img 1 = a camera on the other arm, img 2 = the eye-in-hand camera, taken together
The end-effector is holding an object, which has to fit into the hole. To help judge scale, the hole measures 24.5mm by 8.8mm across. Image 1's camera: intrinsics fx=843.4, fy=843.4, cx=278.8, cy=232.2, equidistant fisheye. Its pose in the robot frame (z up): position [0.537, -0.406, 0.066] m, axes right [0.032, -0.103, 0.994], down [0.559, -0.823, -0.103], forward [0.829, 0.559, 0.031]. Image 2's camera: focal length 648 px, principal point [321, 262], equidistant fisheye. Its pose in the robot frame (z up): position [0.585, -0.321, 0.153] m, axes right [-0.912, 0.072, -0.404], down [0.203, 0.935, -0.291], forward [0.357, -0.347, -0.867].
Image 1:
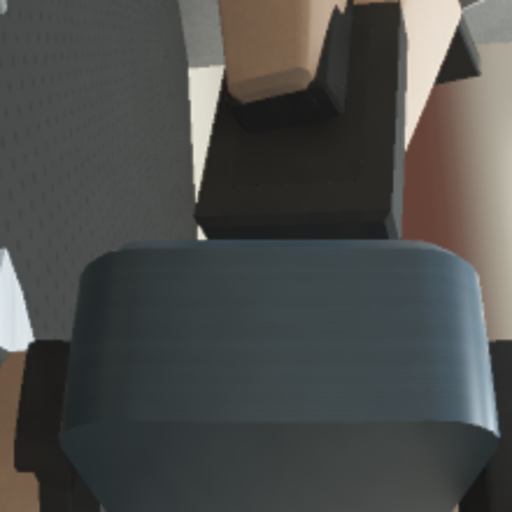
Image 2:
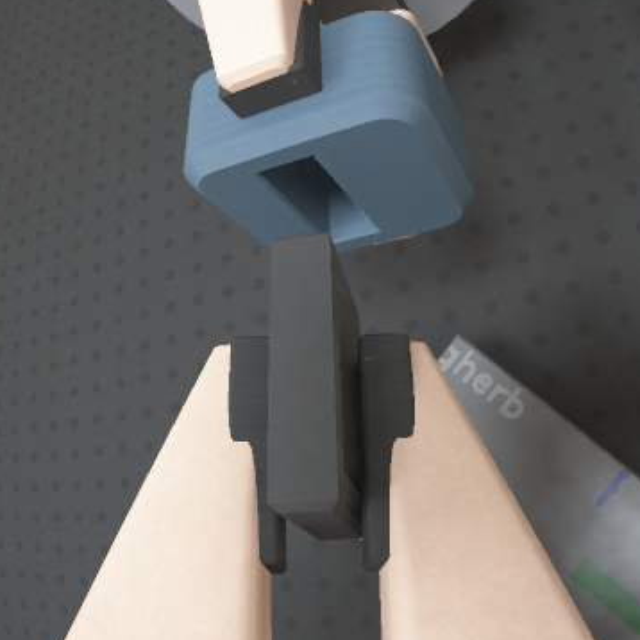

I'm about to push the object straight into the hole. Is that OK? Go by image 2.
Not yet. Tilt the object's rear end 7.1° away from the viewer, pivoting on its tip. Turn it 14.0° anticlockwise, as seen from its rear end. Shift the object 1 mm to the right and 2 mm away from the viewer. Then guide it straight in.
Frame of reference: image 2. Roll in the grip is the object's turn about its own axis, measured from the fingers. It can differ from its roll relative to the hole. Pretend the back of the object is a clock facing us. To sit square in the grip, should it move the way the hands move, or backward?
It should move the way the hands move, 11.7°.
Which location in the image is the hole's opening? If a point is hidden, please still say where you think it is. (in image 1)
[280, 338]
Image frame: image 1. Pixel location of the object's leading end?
[296, 237]
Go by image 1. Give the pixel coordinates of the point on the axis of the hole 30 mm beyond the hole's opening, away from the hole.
[280, 129]
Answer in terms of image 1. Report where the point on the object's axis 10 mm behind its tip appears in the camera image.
[304, 168]
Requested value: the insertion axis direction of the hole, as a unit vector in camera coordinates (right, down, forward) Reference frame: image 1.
[0.00, 0.83, -0.56]
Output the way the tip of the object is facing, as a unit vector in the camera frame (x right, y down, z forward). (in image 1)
[-0.12, 0.85, -0.52]
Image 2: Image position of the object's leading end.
[319, 277]
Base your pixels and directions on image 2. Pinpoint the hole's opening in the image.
[322, 205]
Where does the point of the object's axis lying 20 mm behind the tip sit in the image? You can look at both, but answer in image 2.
[322, 407]
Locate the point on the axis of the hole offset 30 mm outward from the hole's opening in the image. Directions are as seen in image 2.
[329, 393]
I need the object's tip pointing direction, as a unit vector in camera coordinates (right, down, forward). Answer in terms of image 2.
[-0.02, -0.84, 0.54]
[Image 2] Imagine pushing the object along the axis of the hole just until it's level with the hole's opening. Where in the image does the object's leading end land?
[317, 199]
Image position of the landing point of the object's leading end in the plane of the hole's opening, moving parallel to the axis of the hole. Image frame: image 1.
[297, 338]
